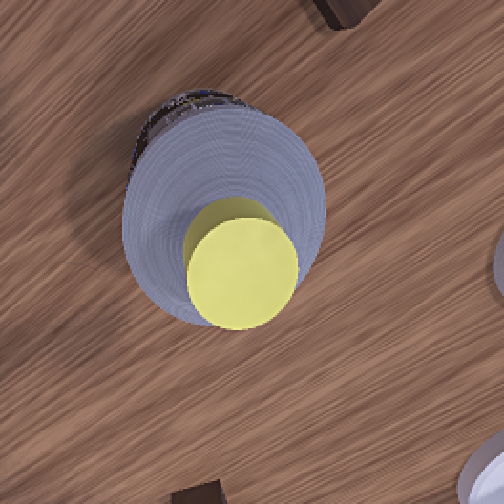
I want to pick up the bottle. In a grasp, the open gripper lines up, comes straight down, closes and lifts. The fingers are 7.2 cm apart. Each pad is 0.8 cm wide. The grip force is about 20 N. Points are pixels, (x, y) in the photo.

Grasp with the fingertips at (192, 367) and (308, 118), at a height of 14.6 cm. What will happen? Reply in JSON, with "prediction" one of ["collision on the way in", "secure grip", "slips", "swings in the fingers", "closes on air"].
{"prediction": "secure grip"}
